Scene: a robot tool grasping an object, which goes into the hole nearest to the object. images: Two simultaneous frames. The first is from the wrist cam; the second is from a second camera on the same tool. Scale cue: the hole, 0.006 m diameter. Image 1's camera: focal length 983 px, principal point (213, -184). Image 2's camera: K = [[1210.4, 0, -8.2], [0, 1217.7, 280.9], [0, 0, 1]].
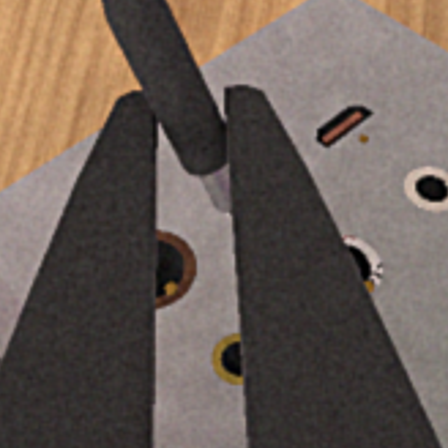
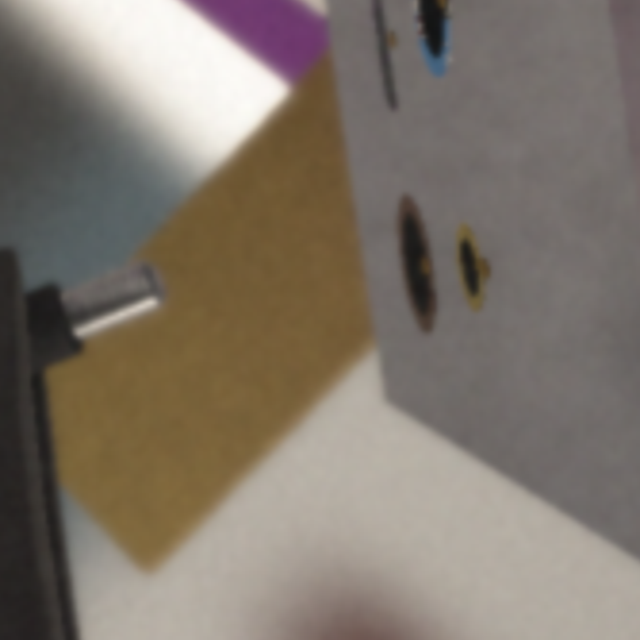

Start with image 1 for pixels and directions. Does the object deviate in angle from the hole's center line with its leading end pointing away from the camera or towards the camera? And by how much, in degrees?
1° away
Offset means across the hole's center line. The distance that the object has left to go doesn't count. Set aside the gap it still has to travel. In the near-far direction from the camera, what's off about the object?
It's too far from the camera.
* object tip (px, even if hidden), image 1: (231, 200)
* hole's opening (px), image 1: (238, 358)
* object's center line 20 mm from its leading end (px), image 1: (186, 110)
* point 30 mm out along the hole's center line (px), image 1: (236, 231)
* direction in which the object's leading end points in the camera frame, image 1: [0.34, 0.83, 0.45]
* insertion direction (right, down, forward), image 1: [0.03, 0.89, 0.46]
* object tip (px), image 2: (159, 279)
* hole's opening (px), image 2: (469, 267)
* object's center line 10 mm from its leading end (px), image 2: (74, 314)
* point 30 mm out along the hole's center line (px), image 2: (166, 312)
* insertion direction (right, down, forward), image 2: [0.98, -0.15, -0.12]
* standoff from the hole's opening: 30 mm
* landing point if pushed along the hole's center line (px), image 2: (452, 234)
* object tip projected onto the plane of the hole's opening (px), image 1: (234, 327)
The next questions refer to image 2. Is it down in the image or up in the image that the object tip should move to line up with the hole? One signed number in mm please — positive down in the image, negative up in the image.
3
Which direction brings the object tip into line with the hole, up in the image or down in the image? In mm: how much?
3 mm down
